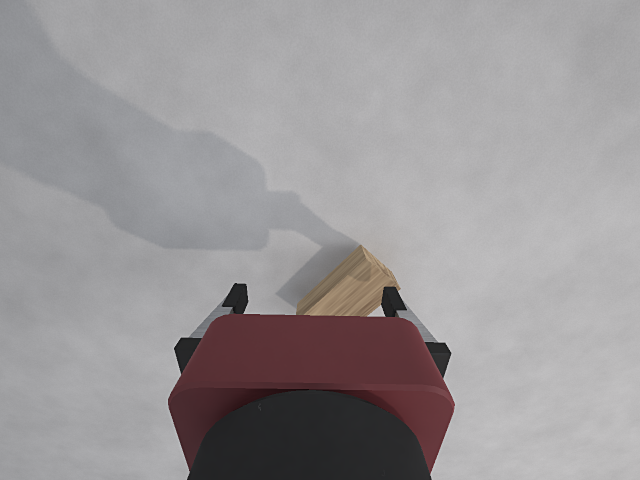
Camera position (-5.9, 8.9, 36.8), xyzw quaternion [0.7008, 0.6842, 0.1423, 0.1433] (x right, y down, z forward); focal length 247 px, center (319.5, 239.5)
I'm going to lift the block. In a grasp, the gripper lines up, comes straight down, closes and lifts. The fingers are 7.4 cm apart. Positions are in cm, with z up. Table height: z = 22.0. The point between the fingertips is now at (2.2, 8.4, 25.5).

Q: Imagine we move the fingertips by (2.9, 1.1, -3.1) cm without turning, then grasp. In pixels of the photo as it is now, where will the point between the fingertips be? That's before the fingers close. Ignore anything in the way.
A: (333, 302)

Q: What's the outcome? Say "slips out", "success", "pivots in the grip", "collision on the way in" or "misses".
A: success

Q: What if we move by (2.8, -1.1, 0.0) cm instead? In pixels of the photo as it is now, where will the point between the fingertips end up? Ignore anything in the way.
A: (297, 333)

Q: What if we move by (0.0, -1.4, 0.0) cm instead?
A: (289, 295)
